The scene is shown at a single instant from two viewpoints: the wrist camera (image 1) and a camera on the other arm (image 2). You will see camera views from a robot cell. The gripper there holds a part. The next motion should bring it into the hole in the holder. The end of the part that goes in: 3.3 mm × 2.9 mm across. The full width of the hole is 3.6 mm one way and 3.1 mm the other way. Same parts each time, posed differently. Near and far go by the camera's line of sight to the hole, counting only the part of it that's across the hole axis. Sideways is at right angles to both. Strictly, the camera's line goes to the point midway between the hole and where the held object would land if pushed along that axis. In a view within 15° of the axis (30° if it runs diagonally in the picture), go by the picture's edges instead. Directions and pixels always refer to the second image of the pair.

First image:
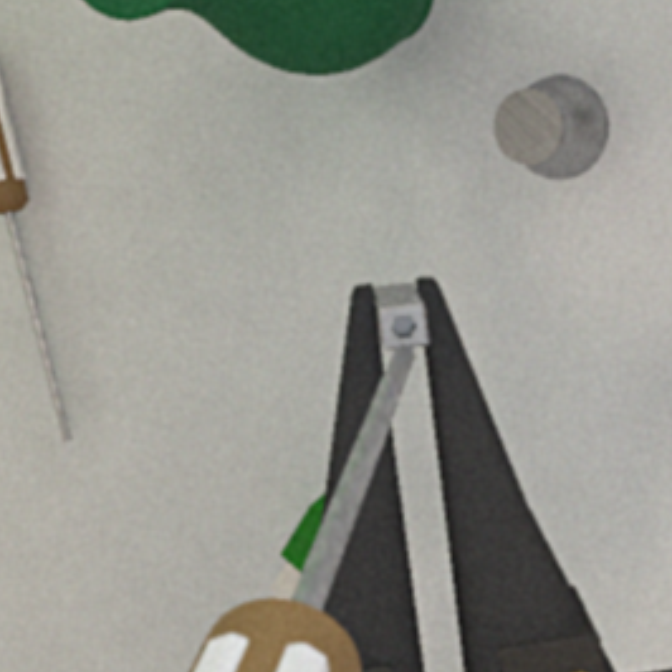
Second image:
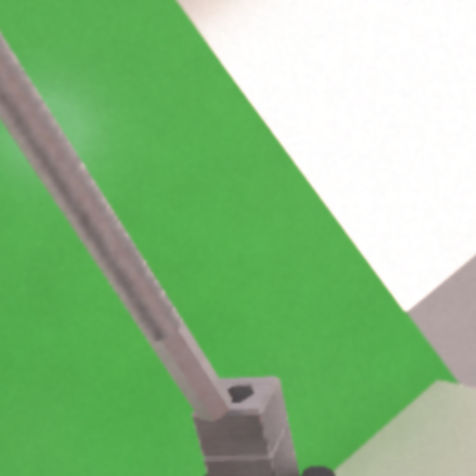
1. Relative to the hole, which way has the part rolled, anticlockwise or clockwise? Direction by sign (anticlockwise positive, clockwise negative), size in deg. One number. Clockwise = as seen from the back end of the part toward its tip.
-20.3
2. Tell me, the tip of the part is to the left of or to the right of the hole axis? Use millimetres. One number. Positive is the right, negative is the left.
-2.0
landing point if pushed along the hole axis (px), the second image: [218, 415]

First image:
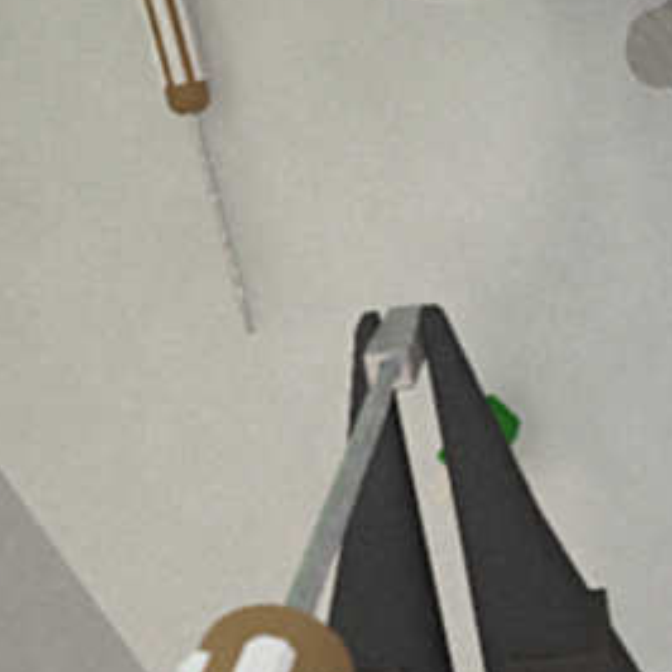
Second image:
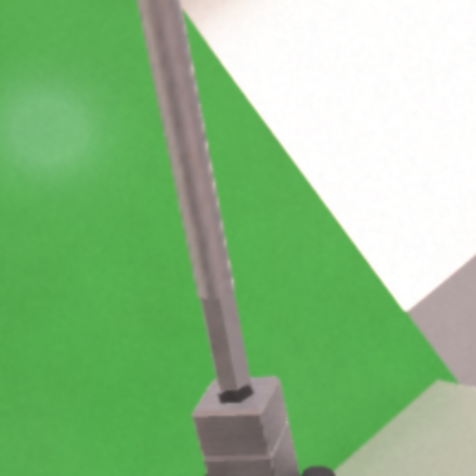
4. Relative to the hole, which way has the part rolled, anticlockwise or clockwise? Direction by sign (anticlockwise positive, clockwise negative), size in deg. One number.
0.7
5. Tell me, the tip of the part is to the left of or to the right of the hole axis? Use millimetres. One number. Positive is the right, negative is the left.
0.0
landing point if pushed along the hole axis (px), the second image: [236, 393]

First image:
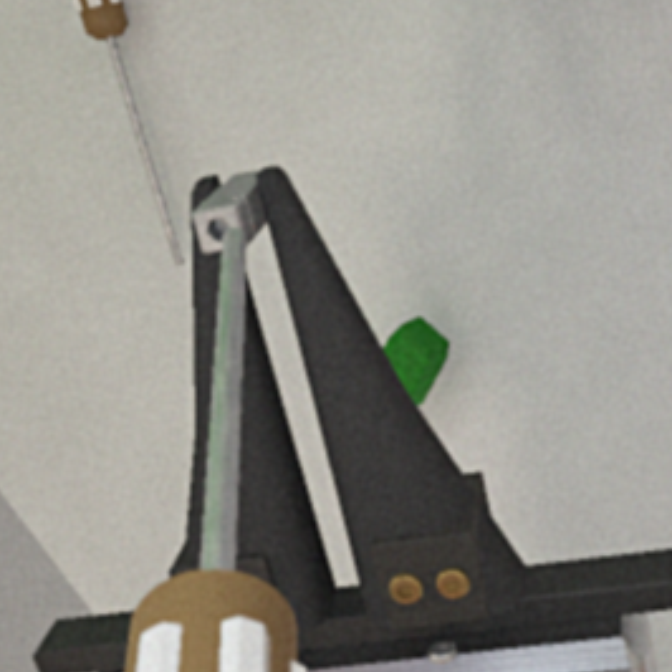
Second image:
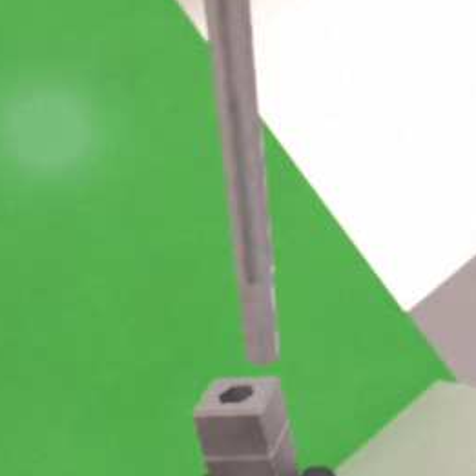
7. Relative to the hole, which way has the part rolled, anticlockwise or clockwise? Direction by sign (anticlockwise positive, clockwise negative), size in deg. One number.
-18.0
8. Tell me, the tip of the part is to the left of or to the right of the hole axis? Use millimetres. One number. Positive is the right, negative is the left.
3.1
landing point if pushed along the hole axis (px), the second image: [270, 393]

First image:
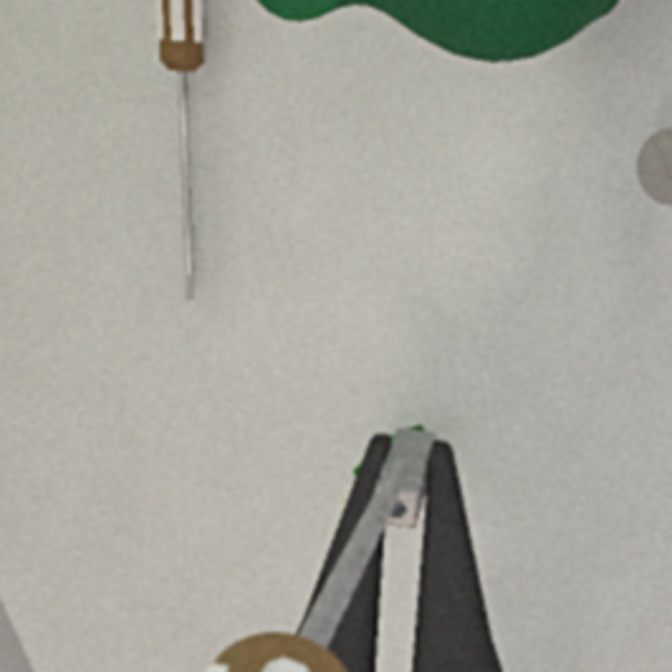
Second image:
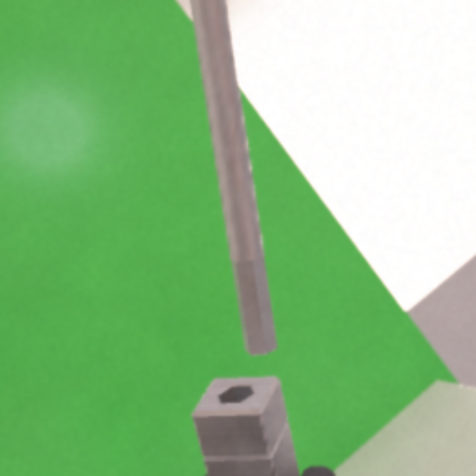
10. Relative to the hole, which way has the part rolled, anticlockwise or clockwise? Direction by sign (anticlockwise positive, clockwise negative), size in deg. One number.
5.9
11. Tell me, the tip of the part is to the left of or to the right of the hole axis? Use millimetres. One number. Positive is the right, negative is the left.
3.3
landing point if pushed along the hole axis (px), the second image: [262, 353]

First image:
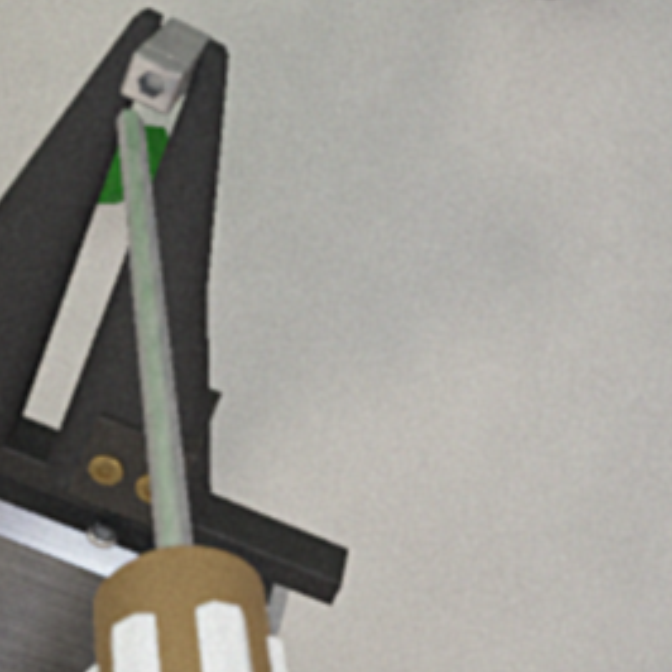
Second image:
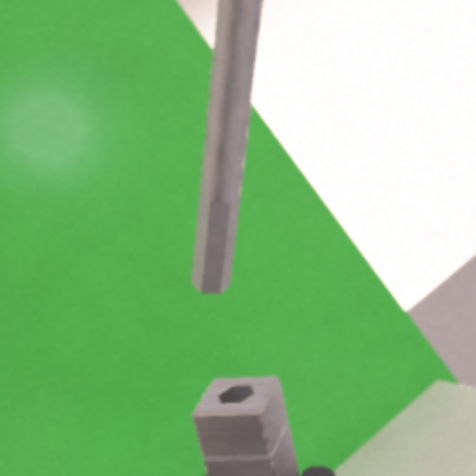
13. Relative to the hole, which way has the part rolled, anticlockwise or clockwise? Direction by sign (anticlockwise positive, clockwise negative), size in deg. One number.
18.7
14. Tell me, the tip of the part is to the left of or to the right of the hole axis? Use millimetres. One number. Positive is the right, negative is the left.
0.0
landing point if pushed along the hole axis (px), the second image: [237, 399]
